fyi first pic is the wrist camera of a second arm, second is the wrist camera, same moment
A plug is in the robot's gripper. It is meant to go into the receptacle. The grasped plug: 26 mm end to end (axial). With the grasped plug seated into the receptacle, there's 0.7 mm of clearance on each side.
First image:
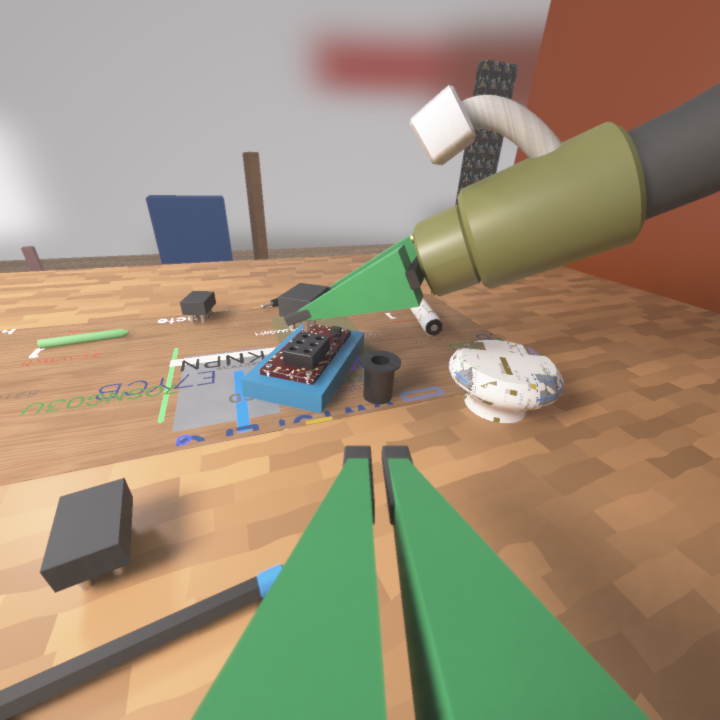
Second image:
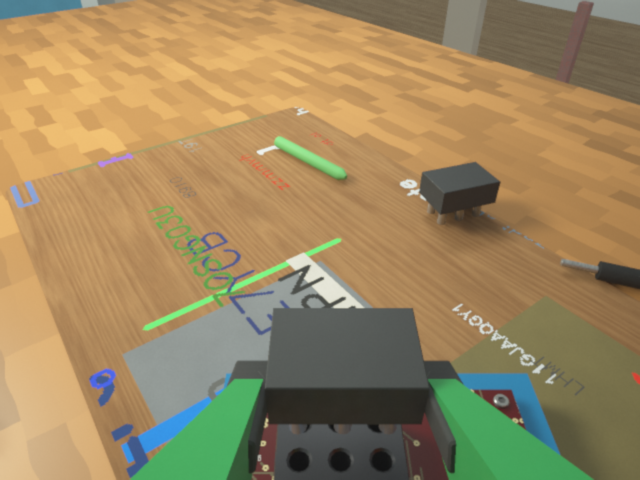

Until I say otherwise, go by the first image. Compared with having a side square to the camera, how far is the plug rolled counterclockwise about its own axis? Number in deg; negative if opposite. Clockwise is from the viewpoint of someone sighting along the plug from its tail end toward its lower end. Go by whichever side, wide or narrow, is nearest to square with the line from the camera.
-25.1

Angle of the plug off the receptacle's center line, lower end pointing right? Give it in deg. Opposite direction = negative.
0.0

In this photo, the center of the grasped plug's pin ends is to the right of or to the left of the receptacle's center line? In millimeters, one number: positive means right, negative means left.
-0.2

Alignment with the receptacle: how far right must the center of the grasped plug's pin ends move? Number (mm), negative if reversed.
0.2

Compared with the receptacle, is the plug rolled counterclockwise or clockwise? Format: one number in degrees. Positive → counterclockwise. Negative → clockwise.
0.0
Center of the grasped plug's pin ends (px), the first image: (306, 323)
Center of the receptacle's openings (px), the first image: (307, 343)
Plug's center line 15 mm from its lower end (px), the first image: (305, 305)
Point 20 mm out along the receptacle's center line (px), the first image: (306, 320)
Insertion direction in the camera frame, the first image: [-0.04, 0.87, 0.50]
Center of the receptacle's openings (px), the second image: (340, 440)
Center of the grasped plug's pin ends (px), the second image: (342, 406)
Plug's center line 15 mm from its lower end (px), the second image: (343, 372)
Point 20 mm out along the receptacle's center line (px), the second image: (341, 401)
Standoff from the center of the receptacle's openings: 17.4 mm
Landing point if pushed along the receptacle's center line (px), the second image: (340, 439)
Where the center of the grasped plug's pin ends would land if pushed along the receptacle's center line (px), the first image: (306, 343)
